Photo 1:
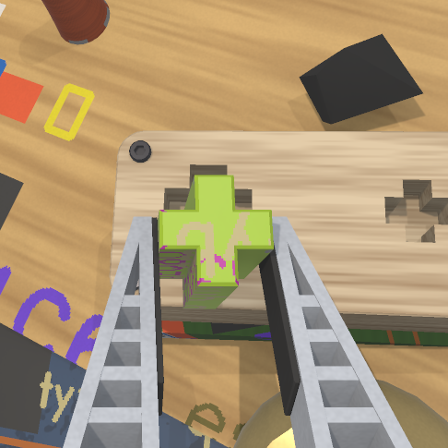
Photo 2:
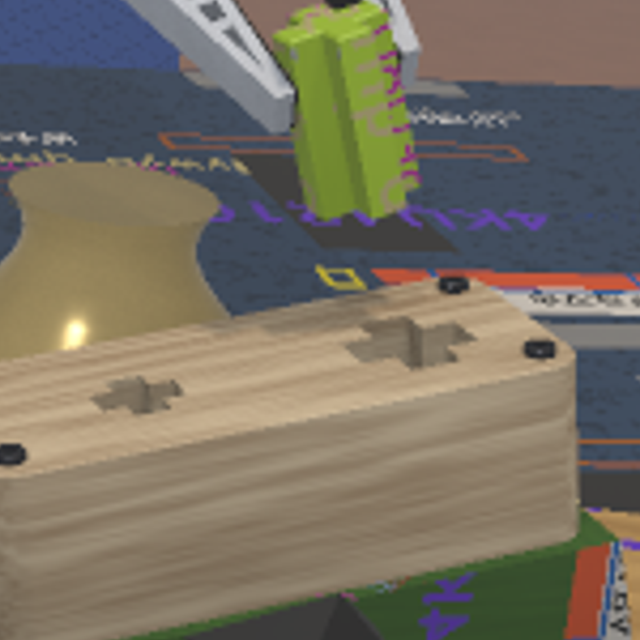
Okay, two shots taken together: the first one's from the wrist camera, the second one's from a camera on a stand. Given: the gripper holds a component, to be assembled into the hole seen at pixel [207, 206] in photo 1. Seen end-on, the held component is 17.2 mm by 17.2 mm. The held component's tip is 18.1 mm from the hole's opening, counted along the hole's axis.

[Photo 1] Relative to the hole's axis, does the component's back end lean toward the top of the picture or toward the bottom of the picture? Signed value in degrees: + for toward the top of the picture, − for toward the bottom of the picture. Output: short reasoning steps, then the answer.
Tip at (197, 263)
30 mm back along its center line: (215, 229)
If it were straight, that would be at (186, 227)
The difference has a component of 2.7 px toward the bottom of the picture
At about 6.39 px/mm, that's 2.7 / 6.39 = 0.4 mm
Its back end leans asin(0.4 / 30) = 1° that way, so its tip points toward the top of the picture
Answer: -1
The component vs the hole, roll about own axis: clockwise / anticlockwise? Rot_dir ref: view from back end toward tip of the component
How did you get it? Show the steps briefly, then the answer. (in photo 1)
Across its tip, its midline runs from (155, 263) to (240, 263)
Matched to the hole, that would run from (155, 261) to (240, 266)
So it's rolled about 3° anticlockwise
Answer: anticlockwise
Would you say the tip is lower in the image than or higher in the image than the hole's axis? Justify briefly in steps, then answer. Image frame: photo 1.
Tip at (197, 263), hole at (207, 206)
Gap along the axis ≈ 18.1 mm
Pushed straight in, it lands at (202, 279)
Its miss has a component of 72.2 px toward the bottom of the picture
Scale that way ≈ 4.51 px/mm
Offset = 72.2 / 4.51 = 16.0 mm
Answer: lower
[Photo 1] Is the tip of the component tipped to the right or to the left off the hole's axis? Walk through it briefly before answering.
Tip at (197, 263)
30 mm back along its center line: (215, 229)
If it were straight, that would be at (186, 227)
The difference has a component of 28.6 px to the right
At about 6.56 px/mm, that's 28.6 / 6.56 = 4.4 mm
Its back end leans asin(4.4 / 30) = 8° that way, so its tip points to the left
Answer: left
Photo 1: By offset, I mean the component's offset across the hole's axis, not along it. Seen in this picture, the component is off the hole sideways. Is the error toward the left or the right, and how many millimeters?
Toward the left, 1.6 mm
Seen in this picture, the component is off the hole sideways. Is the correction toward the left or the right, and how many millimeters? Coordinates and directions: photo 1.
Toward the right, 1.6 mm
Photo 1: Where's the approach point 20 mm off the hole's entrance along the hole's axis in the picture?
(203, 180)
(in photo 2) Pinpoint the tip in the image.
(364, 200)
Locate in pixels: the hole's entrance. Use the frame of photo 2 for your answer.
(409, 342)
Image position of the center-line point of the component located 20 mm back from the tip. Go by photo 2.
(341, 84)
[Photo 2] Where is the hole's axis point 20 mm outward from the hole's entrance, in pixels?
(404, 221)
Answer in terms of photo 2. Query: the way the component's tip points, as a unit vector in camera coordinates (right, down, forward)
[0.24, 0.92, 0.31]
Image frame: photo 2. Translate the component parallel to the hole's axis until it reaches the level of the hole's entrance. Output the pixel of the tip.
(369, 305)
